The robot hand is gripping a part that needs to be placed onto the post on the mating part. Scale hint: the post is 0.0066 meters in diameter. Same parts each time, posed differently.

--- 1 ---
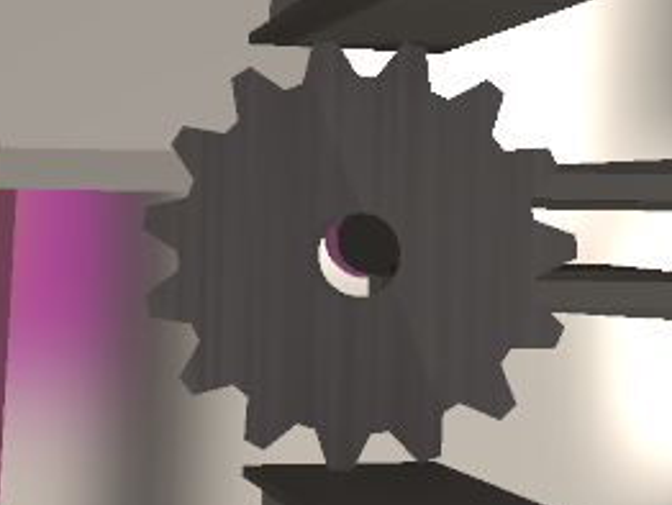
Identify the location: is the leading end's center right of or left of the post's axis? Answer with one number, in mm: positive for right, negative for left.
-1
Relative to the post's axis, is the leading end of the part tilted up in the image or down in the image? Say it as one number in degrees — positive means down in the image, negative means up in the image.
2.0
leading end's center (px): [360, 254]
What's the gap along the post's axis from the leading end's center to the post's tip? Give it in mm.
Unclear when looking along the axis: about 0 to 14 mm. A look from the side would settle it.

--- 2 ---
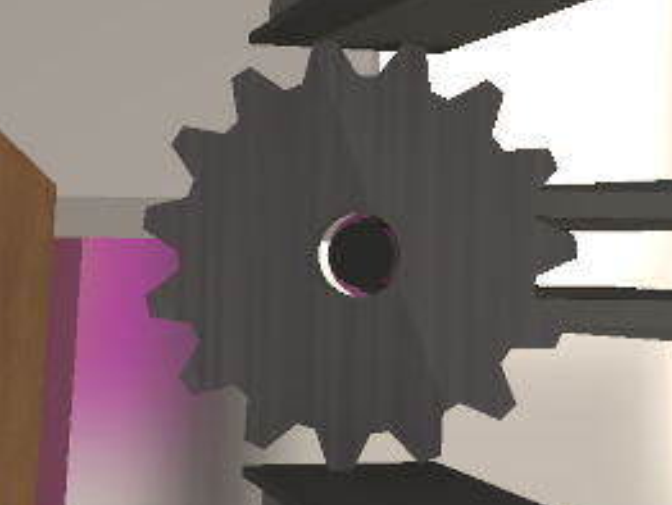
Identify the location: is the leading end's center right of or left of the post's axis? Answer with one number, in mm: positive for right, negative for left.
0
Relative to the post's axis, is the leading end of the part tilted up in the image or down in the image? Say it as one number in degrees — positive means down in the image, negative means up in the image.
0.0
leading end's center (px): [360, 254]
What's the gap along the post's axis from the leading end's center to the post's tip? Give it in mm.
Unclear when looking along the axis: about 0 to 15 mm. A look from the side would settle it.

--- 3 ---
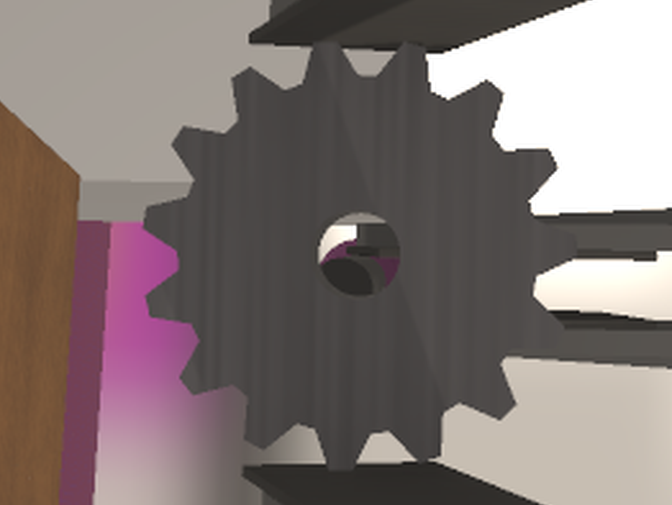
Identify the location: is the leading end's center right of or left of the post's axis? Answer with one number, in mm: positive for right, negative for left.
2
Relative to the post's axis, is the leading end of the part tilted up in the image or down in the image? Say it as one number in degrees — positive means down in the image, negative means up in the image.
0.7
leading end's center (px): [360, 254]
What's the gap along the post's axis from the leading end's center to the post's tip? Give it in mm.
Unclear when looking along the axis: about 3 to 19 mm. A look from the side would settle it.

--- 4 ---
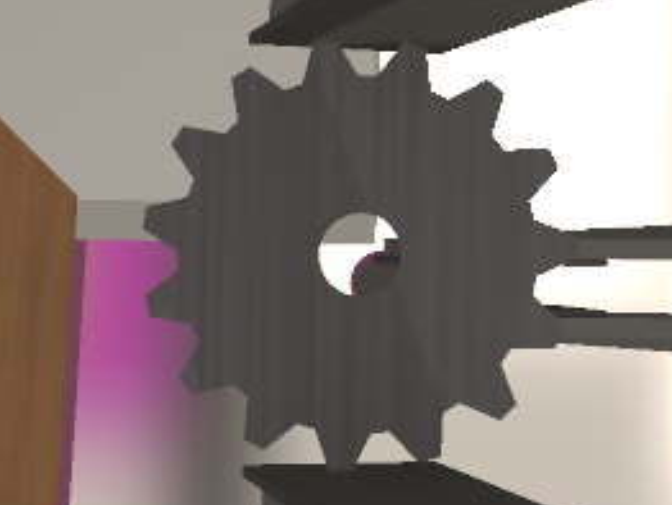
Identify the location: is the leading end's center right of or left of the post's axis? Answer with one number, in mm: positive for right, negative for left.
0
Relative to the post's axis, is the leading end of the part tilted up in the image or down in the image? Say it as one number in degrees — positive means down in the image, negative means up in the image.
0.0
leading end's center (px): [360, 254]
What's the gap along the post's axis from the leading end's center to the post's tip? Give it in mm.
Unclear when looking along the axis: about 59 to 80 mm. A look from the side would settle it.

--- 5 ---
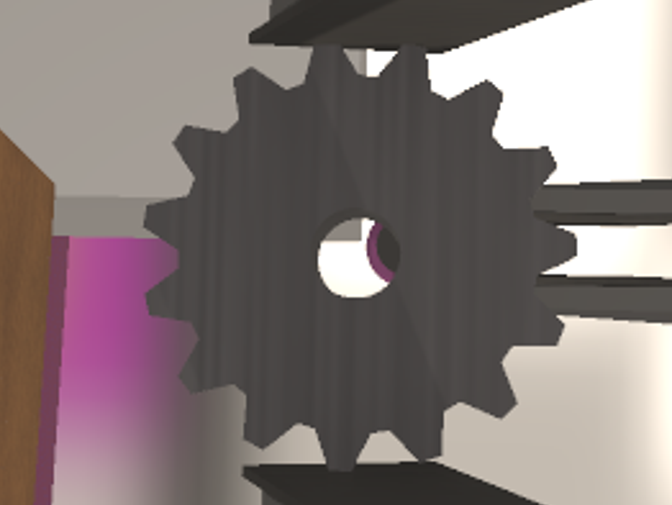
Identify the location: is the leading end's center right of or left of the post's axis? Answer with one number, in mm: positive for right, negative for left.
-5
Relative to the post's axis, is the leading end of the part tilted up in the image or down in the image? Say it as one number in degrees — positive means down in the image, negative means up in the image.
3.6
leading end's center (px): [359, 260]
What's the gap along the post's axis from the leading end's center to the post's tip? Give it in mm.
Unclear when looking along the axis: about 17 to 34 mm. A look from the side would settle it.

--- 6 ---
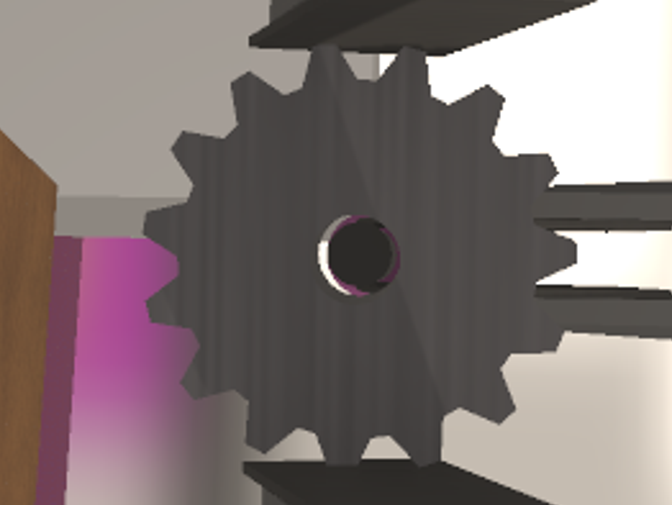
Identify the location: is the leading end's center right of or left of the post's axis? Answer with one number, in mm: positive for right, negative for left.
0
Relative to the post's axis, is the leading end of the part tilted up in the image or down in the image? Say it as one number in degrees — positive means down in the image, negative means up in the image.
-2.7
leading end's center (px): [360, 254]
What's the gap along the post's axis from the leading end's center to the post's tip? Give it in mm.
Unclear when looking along the axis: about 2 to 18 mm. A look from the side would settle it.

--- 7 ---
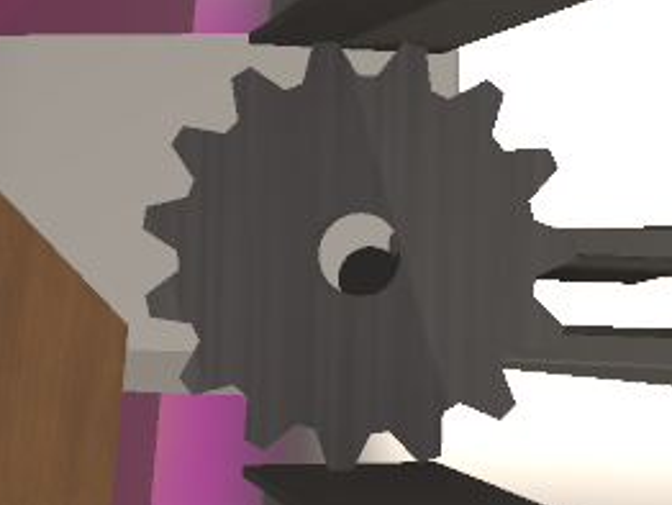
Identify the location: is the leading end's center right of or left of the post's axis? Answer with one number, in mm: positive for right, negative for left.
-1
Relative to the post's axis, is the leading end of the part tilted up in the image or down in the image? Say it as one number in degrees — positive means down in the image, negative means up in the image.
-6.6
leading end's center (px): [360, 254]
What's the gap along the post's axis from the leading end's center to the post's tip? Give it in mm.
Unclear when looking along the axis: about 2 to 18 mm. A look from the side would settle it.

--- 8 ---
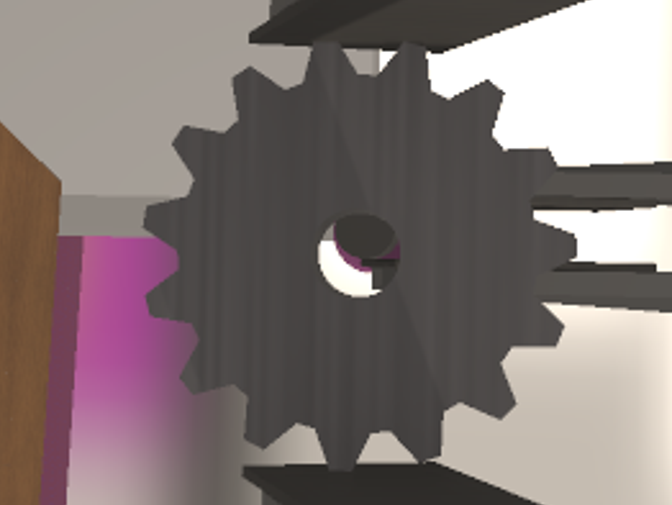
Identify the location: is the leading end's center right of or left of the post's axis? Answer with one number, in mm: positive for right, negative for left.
0
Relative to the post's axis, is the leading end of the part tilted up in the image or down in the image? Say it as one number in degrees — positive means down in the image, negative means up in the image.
0.4
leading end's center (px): [360, 254]
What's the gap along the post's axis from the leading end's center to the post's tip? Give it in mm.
Unclear when looking along the axis: about 13 to 30 mm. A look from the side would settle it.
